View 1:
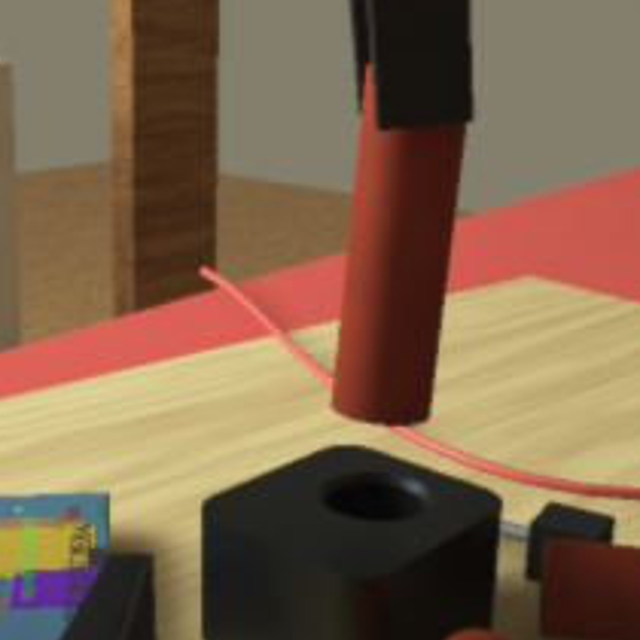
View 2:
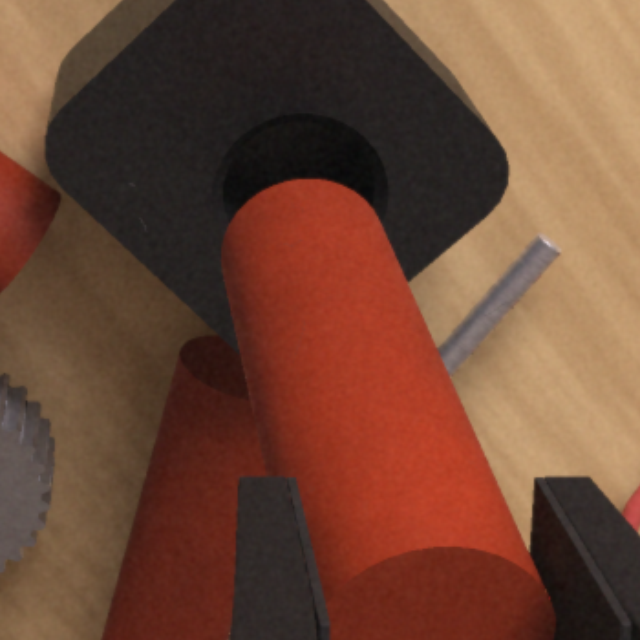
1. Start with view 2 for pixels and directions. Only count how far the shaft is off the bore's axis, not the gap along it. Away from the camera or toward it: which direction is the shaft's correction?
Away from the camera.

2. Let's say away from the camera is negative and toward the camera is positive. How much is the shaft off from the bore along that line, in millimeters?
+0.9 mm

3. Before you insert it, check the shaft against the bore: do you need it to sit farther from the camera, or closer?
Farther

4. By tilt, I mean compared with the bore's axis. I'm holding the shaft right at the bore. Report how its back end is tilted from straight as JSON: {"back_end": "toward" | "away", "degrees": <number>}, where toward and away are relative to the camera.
{"back_end": "away", "degrees": 5}

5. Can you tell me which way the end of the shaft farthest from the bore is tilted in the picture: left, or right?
Right

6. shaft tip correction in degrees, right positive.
2

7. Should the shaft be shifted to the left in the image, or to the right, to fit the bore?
It should be shifted to the right.

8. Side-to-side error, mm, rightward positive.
-1.7 mm

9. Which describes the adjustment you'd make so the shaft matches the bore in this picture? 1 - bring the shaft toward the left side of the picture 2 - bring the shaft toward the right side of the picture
2
